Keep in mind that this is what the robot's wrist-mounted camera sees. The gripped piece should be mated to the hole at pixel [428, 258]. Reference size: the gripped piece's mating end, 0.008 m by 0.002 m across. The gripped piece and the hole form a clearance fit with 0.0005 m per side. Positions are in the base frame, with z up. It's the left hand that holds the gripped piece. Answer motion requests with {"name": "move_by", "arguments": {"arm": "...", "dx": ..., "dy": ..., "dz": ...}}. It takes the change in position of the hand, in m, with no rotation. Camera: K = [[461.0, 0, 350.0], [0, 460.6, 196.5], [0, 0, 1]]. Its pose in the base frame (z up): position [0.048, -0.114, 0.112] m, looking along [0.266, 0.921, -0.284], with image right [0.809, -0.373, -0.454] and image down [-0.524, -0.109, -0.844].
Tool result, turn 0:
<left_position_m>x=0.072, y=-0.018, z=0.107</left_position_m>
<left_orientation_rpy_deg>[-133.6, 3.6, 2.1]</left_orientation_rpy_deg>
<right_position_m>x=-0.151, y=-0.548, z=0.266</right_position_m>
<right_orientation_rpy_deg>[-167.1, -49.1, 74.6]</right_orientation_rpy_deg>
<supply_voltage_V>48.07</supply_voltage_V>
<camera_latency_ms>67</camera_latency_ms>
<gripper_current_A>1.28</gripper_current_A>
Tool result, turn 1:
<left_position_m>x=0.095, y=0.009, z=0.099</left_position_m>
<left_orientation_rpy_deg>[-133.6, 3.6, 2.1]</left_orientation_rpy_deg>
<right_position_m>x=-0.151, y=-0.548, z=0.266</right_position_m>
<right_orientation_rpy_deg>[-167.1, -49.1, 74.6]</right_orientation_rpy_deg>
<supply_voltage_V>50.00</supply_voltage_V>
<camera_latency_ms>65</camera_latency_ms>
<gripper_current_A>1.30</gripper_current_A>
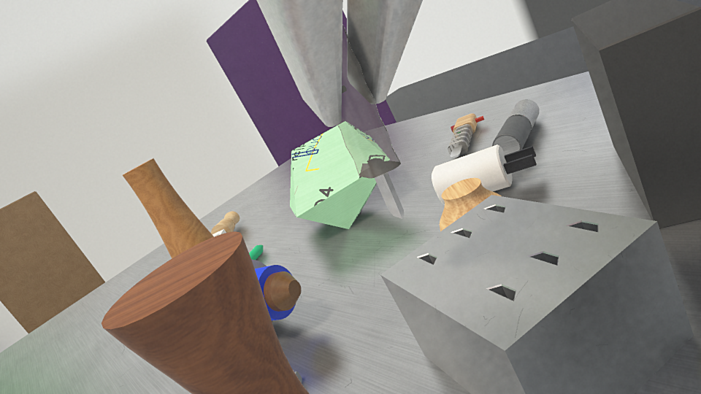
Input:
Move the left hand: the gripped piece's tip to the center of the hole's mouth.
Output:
{"name": "move_by", "arguments": {"arm": "left", "dx": 0.007, "dy": 0.012, "dz": -0.024}}
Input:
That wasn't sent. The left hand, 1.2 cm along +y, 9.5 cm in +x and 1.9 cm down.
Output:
{"name": "move_by", "arguments": {"arm": "left", "dx": 0.095, "dy": 0.012, "dz": -0.019}}
